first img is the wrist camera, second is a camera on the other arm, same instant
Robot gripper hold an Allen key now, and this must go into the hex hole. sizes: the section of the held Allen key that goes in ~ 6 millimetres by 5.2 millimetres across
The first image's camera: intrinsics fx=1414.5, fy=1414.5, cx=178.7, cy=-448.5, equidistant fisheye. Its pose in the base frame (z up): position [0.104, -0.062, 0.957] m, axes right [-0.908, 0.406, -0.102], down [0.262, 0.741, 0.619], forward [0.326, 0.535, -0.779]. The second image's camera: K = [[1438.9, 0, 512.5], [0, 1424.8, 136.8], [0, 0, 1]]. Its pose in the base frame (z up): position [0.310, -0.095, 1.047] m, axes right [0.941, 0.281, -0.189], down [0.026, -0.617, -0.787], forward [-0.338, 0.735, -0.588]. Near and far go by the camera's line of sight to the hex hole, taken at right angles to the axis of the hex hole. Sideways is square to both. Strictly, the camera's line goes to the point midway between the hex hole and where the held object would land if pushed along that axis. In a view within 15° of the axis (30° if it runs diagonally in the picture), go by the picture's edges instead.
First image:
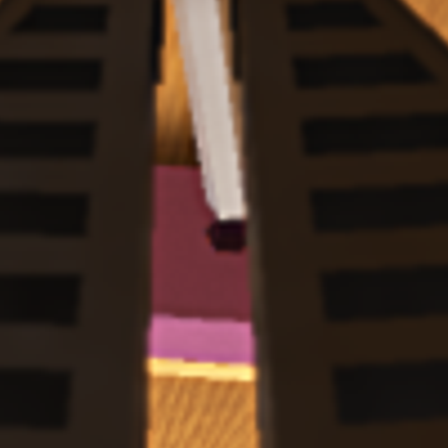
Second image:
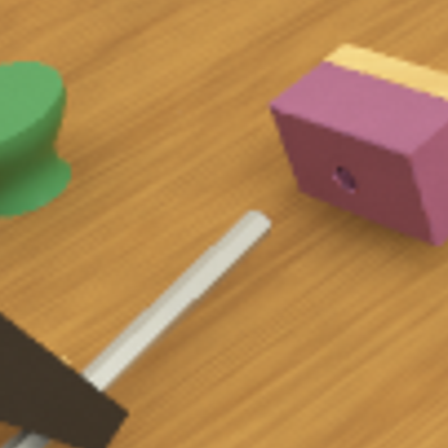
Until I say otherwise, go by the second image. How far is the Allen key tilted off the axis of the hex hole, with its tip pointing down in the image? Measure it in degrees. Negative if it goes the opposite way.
-4
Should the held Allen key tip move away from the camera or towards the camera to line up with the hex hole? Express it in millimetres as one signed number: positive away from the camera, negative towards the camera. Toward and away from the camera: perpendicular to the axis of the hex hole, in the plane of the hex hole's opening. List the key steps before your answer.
The second image: tip at (262, 220), hex hole at (344, 179)
The first image: tip at (232, 201), hex hole at (229, 232)
Let g be the gap along the axis, d the offset away from the second image's camera, and s the offset downward in the second image
s ≈ -4.4 mm
In the second image it looks 17.2 mm out along the axis: 0.88 g + 0.47 d = 17.2
In the first image it looks 0.4 mm across the axis (right is positive): 0.82 d - 0.57 s = 0.4
Solving: g = 20.9 mm, d = -2.6 mm
Final answer: 2.6
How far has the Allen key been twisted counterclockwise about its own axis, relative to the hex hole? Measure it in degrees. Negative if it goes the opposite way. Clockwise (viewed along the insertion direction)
6
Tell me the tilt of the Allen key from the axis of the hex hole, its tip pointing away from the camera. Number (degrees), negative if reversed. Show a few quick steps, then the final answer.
If it were straight, the Allen key would be seen about 66° from end-on
It's seen about 65° from end-on
Its back end leans 66 - 65 = 1° towards the camera, so its tip points away from the camera
Final answer: 1
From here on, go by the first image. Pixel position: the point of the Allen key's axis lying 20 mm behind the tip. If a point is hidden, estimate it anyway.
(220, 119)
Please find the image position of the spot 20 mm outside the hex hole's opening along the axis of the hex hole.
(227, 168)
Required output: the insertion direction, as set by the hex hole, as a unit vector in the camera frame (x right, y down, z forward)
[0.04, 0.79, 0.62]
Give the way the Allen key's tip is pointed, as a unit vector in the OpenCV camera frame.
[0.09, 0.81, 0.58]
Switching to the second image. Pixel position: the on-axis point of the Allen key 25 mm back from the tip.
(172, 306)
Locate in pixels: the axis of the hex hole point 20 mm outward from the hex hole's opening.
(275, 238)
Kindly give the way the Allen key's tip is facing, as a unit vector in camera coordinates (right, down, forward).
[0.56, -0.61, 0.57]
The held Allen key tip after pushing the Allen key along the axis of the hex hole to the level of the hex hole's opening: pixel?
(335, 159)
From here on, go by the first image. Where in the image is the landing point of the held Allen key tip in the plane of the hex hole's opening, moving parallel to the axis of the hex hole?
(233, 264)
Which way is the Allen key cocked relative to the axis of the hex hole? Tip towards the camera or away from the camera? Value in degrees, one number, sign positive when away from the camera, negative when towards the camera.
-3
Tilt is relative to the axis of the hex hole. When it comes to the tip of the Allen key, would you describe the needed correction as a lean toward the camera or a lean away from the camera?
Away
